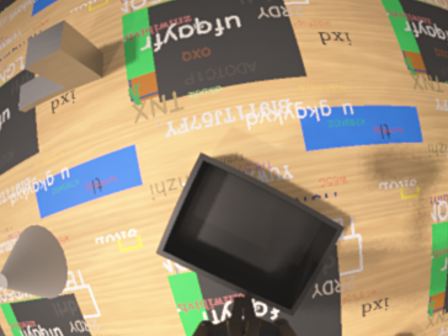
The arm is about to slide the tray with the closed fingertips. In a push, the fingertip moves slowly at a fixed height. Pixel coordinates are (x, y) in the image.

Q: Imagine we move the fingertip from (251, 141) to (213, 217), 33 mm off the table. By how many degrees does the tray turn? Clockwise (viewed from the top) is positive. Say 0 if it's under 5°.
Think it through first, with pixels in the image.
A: In the image, it goes mostly down.
The center of mass is at (249, 233). Projected to the push's height, it's at (250, 237).
The push's line passes left of the center of mass.
Pushing down, left of the center of mass, turns it counterclockwise.
Answer: -33
